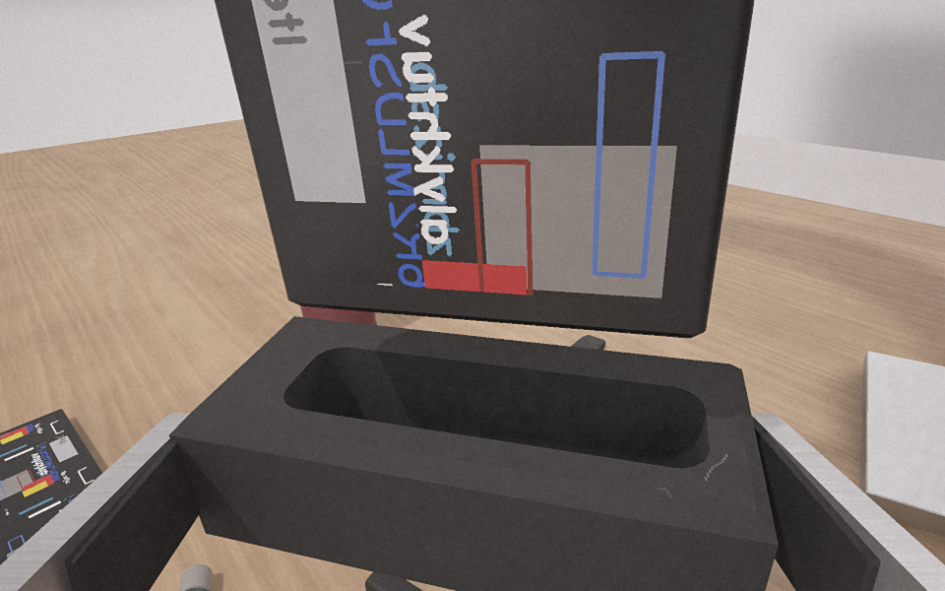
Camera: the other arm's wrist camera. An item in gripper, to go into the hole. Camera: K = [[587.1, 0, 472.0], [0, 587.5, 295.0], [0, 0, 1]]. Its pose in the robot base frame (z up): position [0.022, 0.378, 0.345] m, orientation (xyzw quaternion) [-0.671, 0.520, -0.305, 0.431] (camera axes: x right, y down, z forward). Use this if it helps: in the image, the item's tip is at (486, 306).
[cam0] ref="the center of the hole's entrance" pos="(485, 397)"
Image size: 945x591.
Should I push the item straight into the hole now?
Yes. It's lined up and straight, so guide it straight in.

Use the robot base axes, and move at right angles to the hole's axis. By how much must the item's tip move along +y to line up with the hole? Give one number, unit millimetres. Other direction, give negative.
0

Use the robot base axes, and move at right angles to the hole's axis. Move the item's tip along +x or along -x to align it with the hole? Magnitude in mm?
1 mm -x

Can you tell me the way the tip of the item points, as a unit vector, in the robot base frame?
[0.05, -0.01, -1.00]

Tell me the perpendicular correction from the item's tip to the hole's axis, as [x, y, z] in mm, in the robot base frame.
[-0.6, 0.5, 0.0]

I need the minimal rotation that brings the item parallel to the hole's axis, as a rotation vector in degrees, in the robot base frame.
[1, 1, 0]
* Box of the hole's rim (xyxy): [284, 347, 708, 467]
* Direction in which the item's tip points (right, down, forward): [0.07, 0.88, 0.48]
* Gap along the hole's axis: 14 mm
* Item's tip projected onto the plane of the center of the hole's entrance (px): (489, 395)
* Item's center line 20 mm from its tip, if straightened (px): (479, 150)
